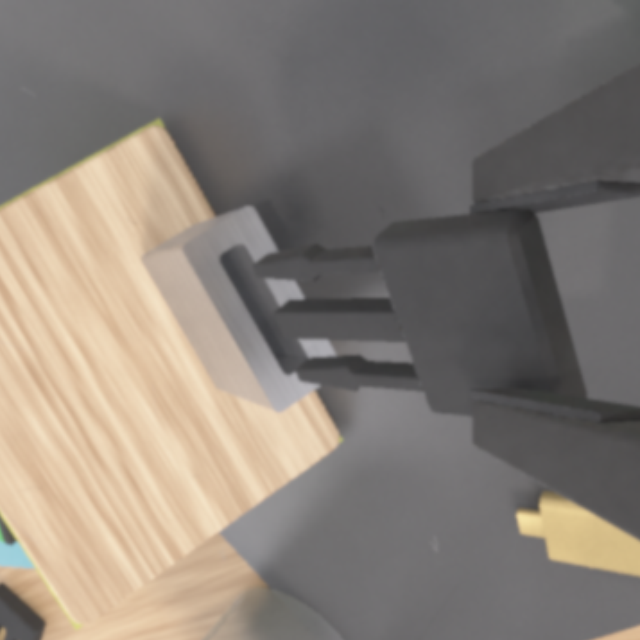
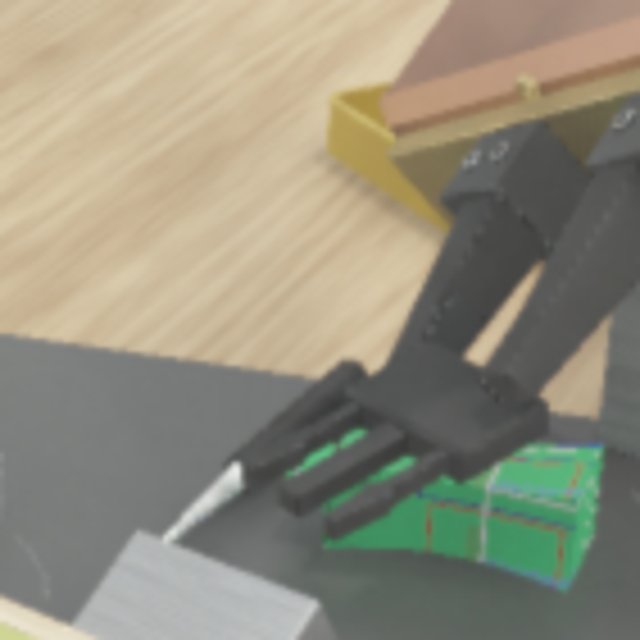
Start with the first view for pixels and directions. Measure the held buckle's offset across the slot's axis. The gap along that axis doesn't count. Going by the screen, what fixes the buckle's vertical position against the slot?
Bring it higher
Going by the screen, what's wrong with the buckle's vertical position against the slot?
It's low
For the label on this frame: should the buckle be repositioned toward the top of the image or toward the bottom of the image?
Top
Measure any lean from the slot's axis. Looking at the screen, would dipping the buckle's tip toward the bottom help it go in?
No
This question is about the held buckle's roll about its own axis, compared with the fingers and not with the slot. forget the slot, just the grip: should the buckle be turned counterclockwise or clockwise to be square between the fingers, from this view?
clockwise
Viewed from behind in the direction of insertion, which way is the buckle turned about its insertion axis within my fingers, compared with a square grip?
Anticlockwise
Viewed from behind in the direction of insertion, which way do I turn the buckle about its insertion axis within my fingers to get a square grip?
Clockwise
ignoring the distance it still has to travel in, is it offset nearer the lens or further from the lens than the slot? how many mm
nearer the lens, 2.3 mm
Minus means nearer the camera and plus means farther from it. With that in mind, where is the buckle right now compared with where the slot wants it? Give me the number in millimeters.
-2.3 mm
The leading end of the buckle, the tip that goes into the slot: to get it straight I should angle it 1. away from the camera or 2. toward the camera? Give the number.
1
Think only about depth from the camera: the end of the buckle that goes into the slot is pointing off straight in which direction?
Toward the camera
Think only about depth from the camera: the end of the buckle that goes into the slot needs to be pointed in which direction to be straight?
Away from the camera
